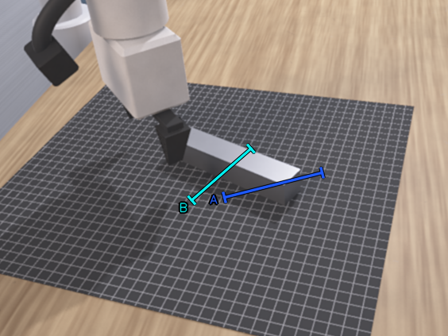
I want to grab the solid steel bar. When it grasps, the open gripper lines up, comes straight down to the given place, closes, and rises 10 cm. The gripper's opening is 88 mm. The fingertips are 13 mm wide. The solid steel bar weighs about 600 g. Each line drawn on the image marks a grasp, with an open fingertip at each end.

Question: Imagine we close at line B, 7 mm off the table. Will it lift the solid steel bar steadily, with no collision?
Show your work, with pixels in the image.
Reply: Open fingertips: [191, 200] and [250, 148]
Way in: clear.
The fingers overlap it by 16 mm from their tips.
Width at the pads: 24 mm
Once gripped, the pads press on it head-on.
Weight: about 600 g
Center of mass: [230, 162], 1 mm horizontally from the middle of where it's gripped
The pads can hold that.
Answer: Yes
